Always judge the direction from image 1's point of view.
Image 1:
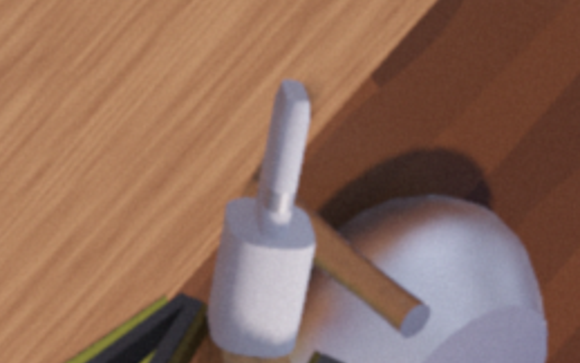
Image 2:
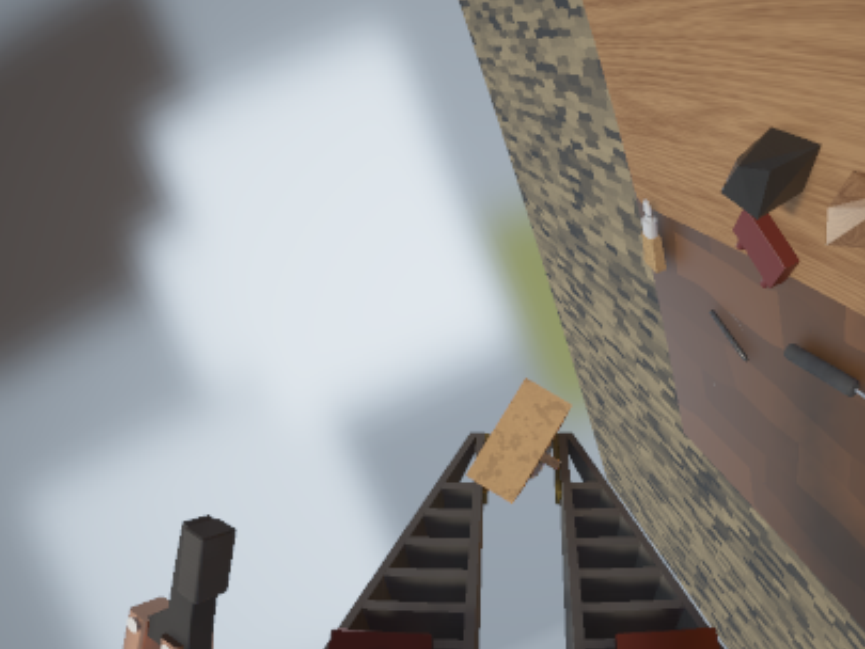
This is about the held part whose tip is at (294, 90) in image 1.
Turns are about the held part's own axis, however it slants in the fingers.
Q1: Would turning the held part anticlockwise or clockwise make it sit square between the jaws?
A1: clockwise
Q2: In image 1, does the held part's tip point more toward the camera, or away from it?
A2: toward
